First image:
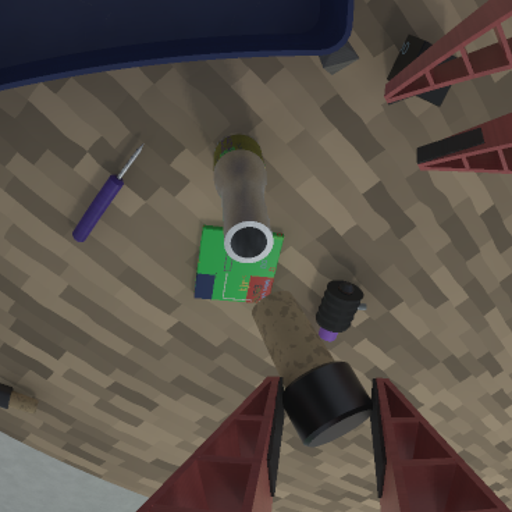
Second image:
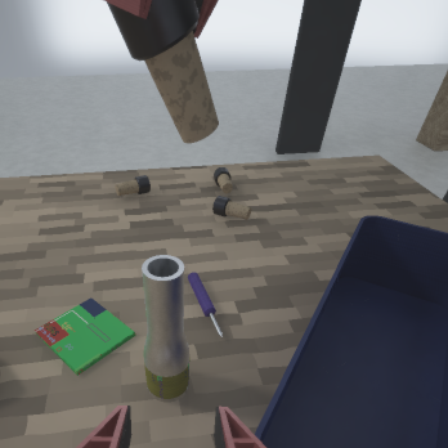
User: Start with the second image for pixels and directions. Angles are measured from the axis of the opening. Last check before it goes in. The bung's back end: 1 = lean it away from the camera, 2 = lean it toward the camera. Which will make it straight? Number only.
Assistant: 1

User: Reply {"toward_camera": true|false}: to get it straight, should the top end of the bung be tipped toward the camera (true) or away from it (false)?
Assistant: {"toward_camera": false}

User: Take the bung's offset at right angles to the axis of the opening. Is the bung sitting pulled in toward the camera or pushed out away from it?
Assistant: Pulled in toward the camera, 12 mm.

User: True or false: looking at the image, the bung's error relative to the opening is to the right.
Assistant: True

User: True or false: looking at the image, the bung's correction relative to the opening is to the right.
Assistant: False

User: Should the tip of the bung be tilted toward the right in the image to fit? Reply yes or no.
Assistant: no
